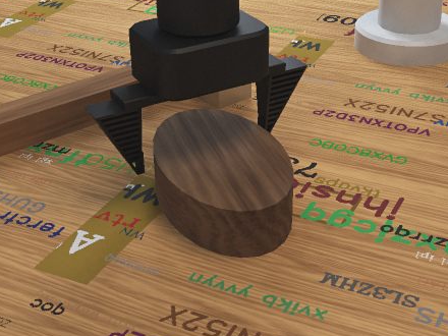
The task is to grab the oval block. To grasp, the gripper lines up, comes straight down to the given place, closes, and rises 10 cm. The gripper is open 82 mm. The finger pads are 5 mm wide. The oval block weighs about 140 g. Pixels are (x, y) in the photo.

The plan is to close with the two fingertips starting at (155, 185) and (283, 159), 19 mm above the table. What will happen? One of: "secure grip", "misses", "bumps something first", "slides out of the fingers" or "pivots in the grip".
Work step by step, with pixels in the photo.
Way in: clear.
The fingers overlap it by 11 mm from their tips.
Width at the pads: 76 mm
Once gripped, the pads press on it head-on.
Weight: about 140 g
Center of mass: (221, 176), 2 mm horizontally from the middle of where it's gripped
The pads can hold that.
Answer: secure grip
